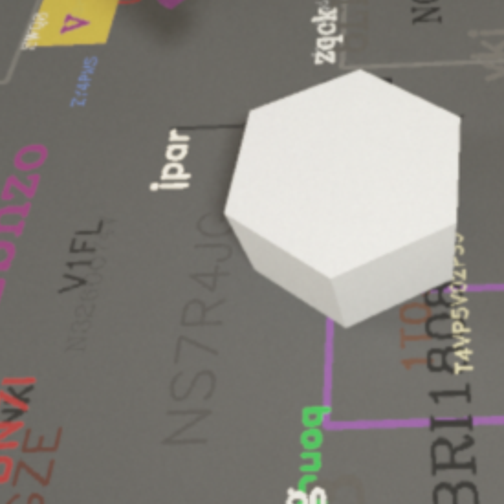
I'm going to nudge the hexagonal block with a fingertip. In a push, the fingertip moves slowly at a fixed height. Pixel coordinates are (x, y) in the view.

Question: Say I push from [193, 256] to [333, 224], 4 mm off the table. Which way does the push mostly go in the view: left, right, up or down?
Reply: right

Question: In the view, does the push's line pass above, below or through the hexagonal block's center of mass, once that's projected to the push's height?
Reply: Through it

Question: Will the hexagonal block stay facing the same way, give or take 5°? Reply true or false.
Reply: true
